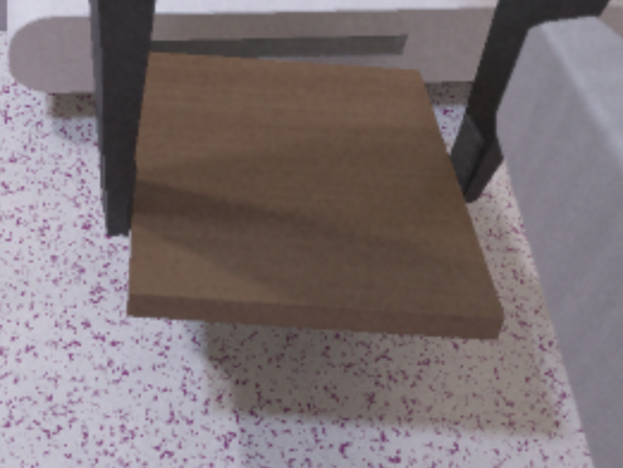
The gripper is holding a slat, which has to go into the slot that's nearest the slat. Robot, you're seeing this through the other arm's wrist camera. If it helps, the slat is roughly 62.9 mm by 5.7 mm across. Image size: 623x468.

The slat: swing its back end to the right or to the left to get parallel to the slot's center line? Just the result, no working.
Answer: right
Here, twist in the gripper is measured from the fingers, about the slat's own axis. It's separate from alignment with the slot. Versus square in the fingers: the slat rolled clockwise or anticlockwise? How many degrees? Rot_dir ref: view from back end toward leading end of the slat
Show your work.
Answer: Across its leading end, its midline runs from (140, 61) to (416, 79)
Square in the fingers, that would run from (140, 63) to (417, 77)
So it's rolled about 1° clockwise
So: clockwise, 1°
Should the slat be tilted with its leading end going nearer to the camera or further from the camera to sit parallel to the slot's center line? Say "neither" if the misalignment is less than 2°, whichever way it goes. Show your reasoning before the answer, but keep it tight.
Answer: Leading end at (278, 70)
50 mm back along its center line: (301, 227)
If it were straight, that would be at (331, 263)
The difference has a component of 34.3 px nearer to the camera
At about 2.95 px/mm, that's 34.3 / 2.95 = 11.6 mm
Its back end leans asin(11.6 / 50) = 13° that way, so its leading end points further from the camera
So: nearer
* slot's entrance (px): (272, 48)
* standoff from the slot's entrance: 7.2 mm
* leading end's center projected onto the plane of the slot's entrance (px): (272, 47)
